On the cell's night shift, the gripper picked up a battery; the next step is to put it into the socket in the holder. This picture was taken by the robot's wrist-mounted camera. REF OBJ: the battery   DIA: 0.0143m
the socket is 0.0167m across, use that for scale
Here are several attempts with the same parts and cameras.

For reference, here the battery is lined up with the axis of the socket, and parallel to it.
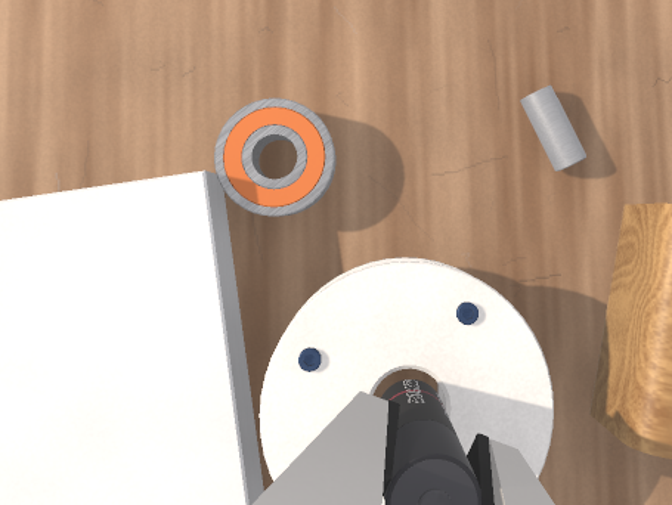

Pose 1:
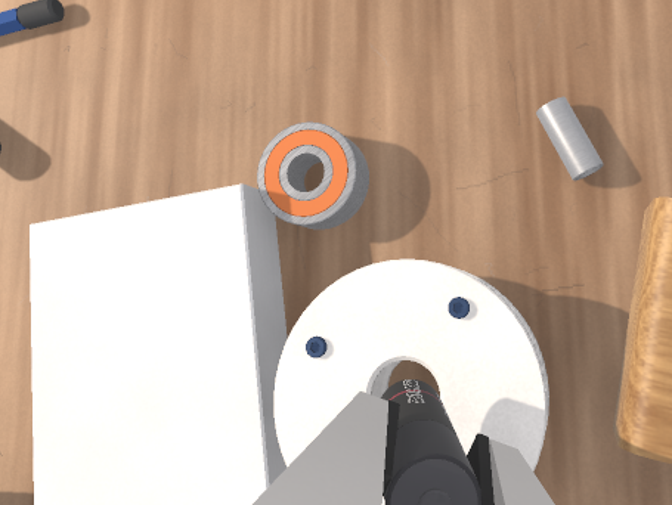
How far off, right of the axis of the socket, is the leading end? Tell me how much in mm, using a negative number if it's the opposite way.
+4
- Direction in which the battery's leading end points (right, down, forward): [-0.09, 0.10, 0.99]

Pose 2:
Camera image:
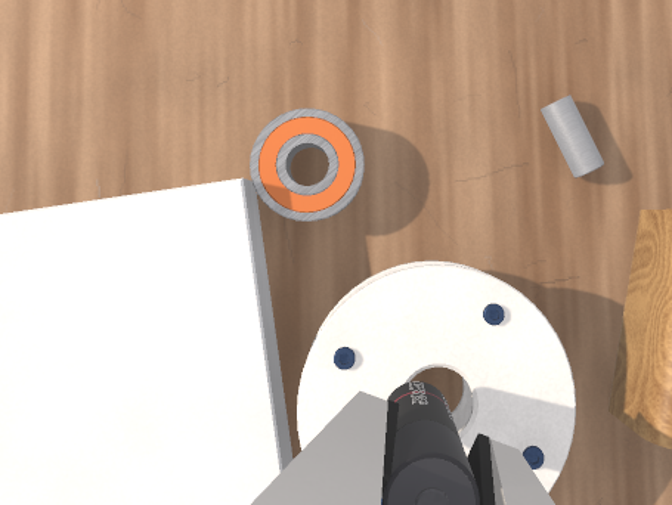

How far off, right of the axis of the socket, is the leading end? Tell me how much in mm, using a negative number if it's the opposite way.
-6
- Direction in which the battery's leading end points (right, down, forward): [-0.05, 0.11, 0.99]

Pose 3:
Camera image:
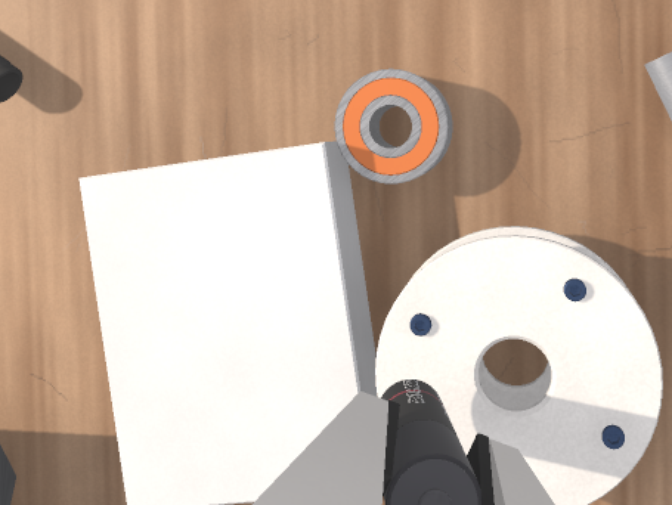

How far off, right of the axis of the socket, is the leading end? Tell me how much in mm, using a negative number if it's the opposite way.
-21
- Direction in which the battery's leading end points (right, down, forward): [-0.09, 0.10, 0.99]

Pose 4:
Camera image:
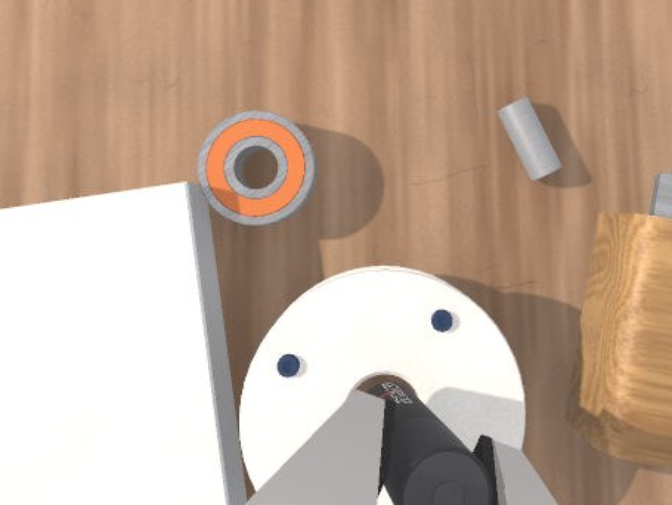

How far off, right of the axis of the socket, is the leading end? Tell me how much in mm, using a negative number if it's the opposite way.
0
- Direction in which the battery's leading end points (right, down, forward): [-0.22, 0.12, 0.97]

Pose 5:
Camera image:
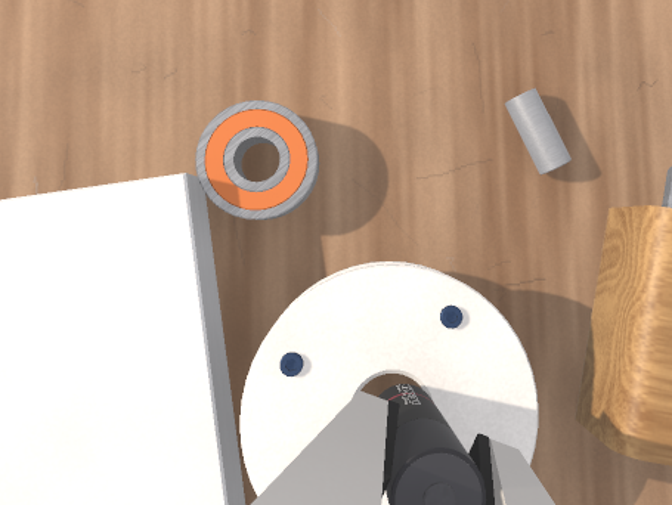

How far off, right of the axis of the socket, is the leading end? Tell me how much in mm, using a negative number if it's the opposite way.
+2
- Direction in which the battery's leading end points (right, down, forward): [-0.13, 0.13, 0.98]

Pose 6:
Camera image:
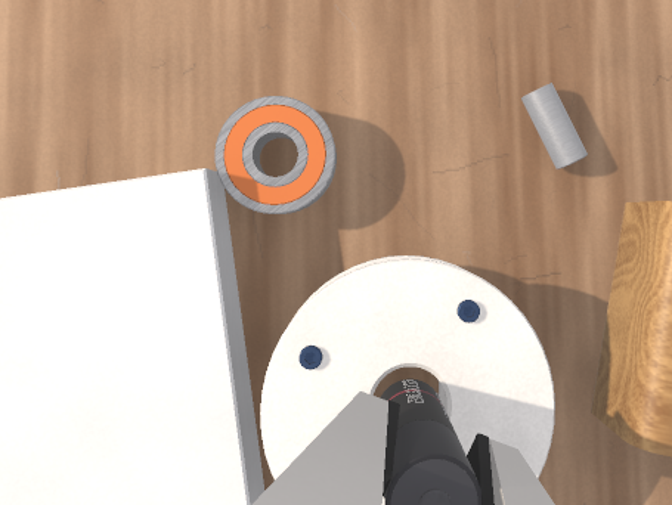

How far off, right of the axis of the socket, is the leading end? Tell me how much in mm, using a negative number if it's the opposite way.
0
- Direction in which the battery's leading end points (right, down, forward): [-0.09, 0.09, 0.99]

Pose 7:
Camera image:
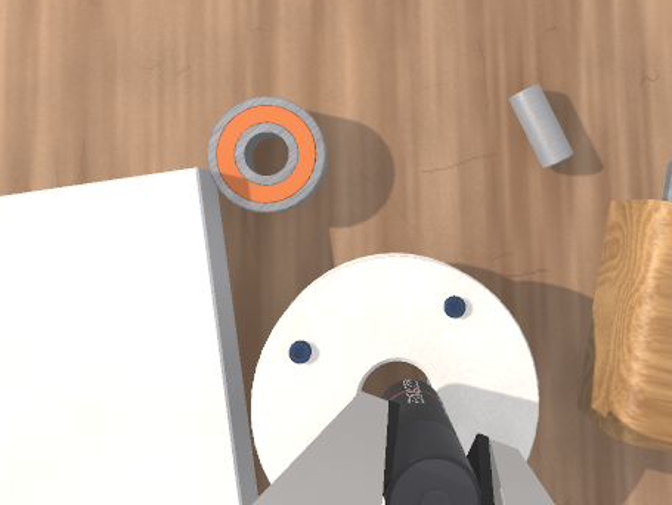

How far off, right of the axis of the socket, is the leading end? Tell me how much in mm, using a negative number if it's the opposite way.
+2
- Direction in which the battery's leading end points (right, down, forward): [-0.09, 0.10, 0.99]
